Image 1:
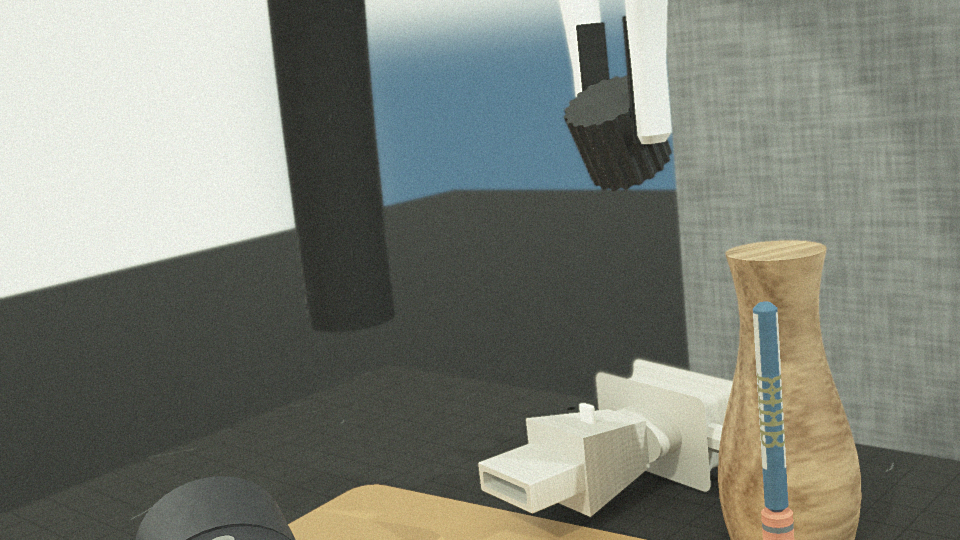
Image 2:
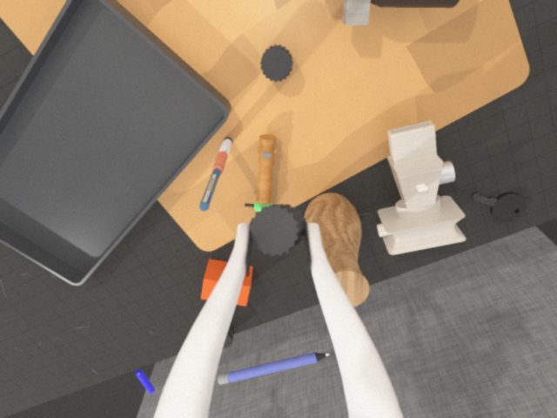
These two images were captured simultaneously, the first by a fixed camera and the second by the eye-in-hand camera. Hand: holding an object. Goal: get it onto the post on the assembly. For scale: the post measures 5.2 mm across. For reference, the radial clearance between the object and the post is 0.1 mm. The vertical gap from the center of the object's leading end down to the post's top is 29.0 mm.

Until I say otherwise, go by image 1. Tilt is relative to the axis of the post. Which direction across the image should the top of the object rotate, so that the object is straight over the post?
Right

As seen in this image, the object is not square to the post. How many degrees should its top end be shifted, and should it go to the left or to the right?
14 degrees, to the right

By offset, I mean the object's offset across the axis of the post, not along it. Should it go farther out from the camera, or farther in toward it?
Farther in toward the camera, 32 mm.

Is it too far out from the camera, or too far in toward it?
Too far out from the camera, 32 mm.

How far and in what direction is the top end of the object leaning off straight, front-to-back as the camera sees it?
27° toward the camera

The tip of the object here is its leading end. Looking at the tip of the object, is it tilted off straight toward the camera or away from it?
Away

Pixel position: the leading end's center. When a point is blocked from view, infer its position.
(631, 164)

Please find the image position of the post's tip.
(764, 303)

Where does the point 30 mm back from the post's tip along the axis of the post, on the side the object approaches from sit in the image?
(756, 165)

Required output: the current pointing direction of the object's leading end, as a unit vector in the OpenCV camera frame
[0.41, 0.73, 0.54]

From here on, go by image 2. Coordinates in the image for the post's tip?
(203, 208)

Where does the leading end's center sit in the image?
(284, 226)

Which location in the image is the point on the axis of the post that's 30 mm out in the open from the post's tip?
(192, 239)

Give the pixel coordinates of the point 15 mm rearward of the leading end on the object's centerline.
(275, 229)

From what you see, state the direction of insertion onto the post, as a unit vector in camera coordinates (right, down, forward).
[0.01, -0.48, 0.88]

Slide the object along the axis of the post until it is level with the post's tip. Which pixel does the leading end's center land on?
(284, 197)

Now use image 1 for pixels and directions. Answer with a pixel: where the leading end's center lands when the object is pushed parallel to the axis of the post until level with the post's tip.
(640, 278)

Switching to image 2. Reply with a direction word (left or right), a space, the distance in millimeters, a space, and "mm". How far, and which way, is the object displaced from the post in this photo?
right 40 mm

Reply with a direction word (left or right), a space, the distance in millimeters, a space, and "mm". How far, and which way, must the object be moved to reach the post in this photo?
left 40 mm
